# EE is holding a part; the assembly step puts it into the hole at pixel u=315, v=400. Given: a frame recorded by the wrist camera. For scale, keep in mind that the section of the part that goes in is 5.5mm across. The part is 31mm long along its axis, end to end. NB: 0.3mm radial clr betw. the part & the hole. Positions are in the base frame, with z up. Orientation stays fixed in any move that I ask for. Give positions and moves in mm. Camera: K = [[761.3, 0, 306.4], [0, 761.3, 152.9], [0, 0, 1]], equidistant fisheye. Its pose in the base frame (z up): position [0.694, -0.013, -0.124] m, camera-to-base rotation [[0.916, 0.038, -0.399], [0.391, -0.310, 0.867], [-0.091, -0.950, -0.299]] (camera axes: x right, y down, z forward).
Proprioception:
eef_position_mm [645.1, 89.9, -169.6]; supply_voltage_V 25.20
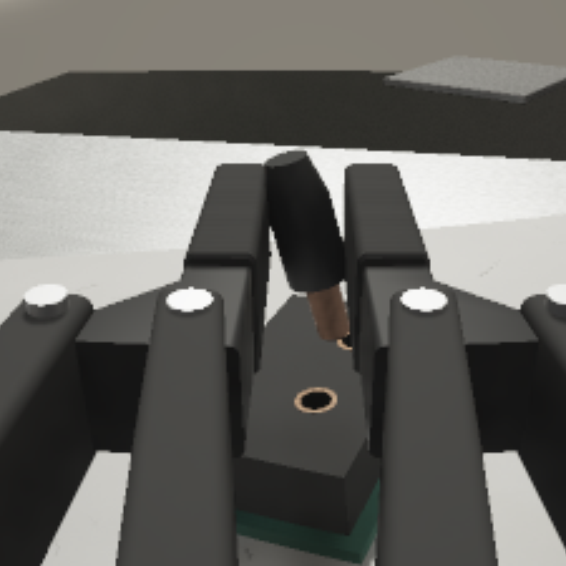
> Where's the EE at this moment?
[645.1, 89.9, -169.6]
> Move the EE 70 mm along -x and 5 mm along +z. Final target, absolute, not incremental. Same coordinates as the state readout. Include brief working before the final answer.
Now at [645.1, 89.9, -169.6]
Move by [-70.0, 0.0, 5.0]
x: 645.1 - 70.0 = 575.1
y: 89.9 + 0.0 = 89.9
z: -169.6 + 5.0 = -164.6
=> [575.1, 89.9, -164.6]
